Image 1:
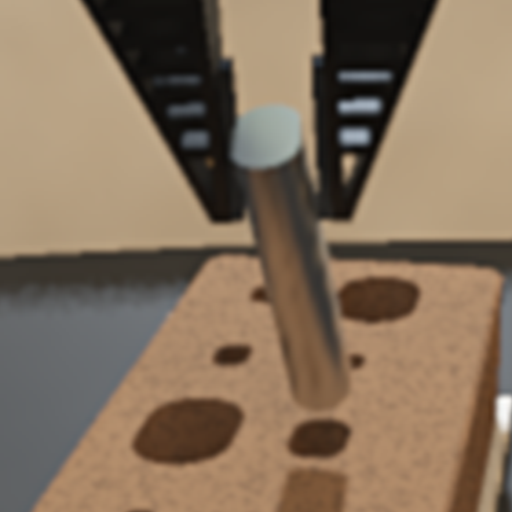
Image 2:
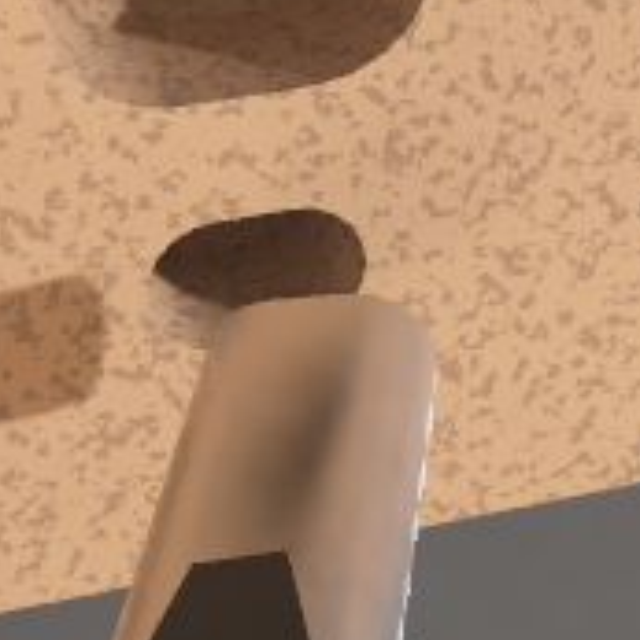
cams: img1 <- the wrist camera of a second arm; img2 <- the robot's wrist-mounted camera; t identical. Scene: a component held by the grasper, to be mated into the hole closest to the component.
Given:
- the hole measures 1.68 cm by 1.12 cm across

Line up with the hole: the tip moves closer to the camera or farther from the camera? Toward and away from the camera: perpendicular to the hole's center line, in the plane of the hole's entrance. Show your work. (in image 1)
Image 1: tip at [321, 378], hole at [319, 438]
Image 2: tip at [320, 364], hole at [257, 279]
Let g be the gap along the axis, d the offset away from image 1's camera, and s the offset to the right in image 1
s ≈ 0.6 mm
In image 1 it looks 10.8 mm out along the axis: 0.89 g + 0.46 d = 10.8
In image 2 it looks 1.8 mm across the axis (right is positive): 1.0 d - 0.08 s = 1.8
Solving: g = 11.2 mm, d = 1.8 mm
=> Closer
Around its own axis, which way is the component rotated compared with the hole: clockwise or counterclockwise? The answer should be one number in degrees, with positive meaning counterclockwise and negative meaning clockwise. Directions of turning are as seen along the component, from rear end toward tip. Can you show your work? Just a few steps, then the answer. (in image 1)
Across its tip, its midline runs from [291, 381] to [350, 375]
Matched to the hole, that would run from [292, 378] to [350, 378]
So it's rolled about 8° counterclockwise
=> 8
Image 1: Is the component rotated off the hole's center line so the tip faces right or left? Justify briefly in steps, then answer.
Tip at [321, 378]
50 mm back along its center line: [272, 162]
If it were straight, that would be at [312, 111]
The difference has a component of 41.0 px left
At about 6.09 px/mm, that's 41.0 / 6.09 = 6.7 mm
Its rear end leans asin(6.7 / 50) = 8° that way, so its tip points right
=> Right
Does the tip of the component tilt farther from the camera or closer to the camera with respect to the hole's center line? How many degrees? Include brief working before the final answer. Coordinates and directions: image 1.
If it were straight, the component would be seen about 65° from end-on
It's seen about 45° from end-on
Its rear end leans 65 - 45 = 20° closer to the camera, so its tip points farther from the camera
=> 20° farther
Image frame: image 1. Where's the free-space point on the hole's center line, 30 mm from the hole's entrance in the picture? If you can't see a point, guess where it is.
[314, 286]
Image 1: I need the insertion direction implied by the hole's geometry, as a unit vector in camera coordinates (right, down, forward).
[0.05, 0.84, 0.54]
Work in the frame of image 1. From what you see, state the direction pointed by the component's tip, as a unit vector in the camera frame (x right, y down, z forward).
[0.20, 0.59, 0.78]
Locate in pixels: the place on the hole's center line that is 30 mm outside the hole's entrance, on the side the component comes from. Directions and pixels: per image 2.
[366, 542]
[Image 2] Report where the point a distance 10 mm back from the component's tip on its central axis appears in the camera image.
[301, 448]
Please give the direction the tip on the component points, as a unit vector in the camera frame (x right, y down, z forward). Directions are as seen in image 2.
[0.14, -0.32, 0.94]
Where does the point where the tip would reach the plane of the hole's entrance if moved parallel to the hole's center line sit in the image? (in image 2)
[283, 278]
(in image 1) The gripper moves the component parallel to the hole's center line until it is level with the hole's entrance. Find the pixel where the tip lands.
[322, 433]
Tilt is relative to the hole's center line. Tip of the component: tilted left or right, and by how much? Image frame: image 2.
Right by 20°
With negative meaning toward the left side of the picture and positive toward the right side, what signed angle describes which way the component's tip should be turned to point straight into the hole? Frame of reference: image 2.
-20°
